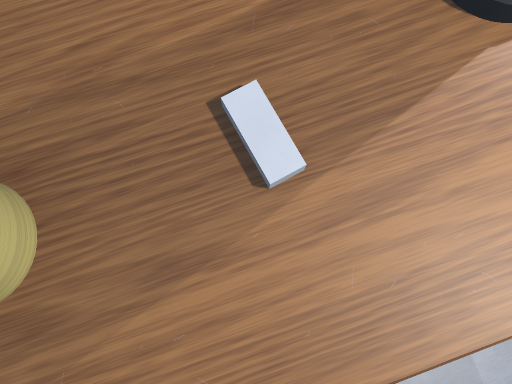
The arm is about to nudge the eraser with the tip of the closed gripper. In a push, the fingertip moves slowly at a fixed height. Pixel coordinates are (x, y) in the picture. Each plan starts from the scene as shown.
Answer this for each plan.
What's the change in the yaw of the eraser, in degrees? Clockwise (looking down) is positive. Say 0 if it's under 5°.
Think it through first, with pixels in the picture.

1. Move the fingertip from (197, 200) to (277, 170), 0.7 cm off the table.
Center of mass: (262, 134)
Looking along the push, its line passes 2.3 cm right of the center of mass.
Pushing on the right turns it counterclockwise.
Answer: -34

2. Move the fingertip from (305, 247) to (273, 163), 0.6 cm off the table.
Center of mass: (262, 134)
The line of the push goes through the center of mass.
That leaves almost no lever to turn it.
Answer: 0
